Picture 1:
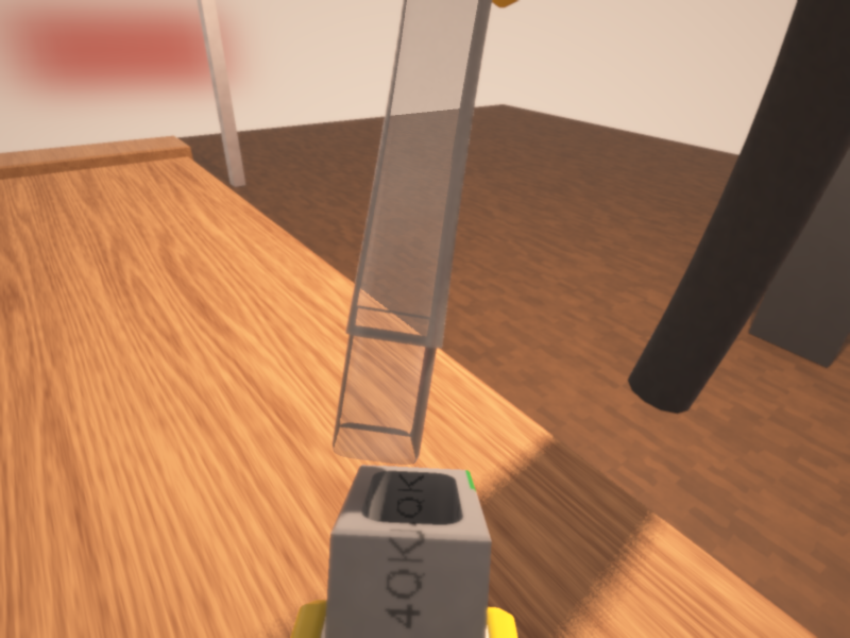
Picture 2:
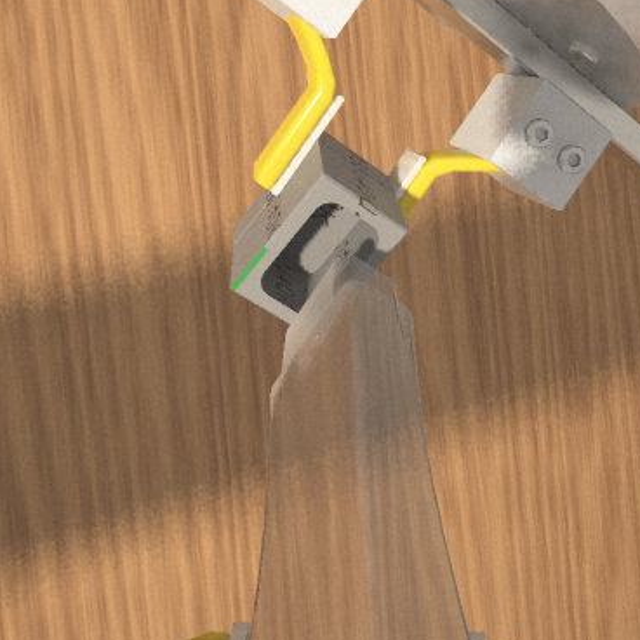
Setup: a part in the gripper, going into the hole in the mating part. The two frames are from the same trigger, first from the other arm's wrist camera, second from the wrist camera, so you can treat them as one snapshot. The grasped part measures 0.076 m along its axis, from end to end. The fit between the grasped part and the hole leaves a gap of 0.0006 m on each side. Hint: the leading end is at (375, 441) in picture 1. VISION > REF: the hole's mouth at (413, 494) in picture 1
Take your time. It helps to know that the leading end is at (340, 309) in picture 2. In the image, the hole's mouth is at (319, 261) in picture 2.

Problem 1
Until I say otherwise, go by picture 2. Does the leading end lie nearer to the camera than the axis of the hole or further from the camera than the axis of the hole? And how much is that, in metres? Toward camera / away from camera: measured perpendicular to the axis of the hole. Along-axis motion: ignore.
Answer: Further, 0.006 m
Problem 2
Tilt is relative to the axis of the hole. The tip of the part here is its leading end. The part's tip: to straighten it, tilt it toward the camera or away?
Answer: Toward, by 5.1°.
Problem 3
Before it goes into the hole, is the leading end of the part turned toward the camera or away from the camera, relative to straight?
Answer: away
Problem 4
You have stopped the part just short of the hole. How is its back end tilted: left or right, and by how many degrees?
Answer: Left, 3.4°
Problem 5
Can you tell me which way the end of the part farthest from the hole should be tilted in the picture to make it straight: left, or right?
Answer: Right
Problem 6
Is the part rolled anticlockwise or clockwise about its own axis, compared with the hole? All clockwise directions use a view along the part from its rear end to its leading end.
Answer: Anticlockwise
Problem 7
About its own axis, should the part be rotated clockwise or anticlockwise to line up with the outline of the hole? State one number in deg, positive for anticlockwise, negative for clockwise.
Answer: -5.4
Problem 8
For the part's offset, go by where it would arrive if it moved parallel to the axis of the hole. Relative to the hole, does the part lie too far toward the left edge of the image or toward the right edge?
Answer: It lies too far toward the right edge.
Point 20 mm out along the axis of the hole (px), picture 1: (422, 336)
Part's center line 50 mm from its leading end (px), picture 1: (435, 58)
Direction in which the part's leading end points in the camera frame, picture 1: [-0.16, 0.99, 0.04]
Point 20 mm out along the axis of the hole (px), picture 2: (328, 331)
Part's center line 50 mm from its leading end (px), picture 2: (345, 548)
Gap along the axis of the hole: 0.006 m
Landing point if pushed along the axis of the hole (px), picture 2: (337, 290)
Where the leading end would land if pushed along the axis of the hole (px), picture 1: (372, 485)
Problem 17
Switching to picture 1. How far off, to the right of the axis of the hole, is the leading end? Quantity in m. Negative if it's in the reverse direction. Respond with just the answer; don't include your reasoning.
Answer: -0.005
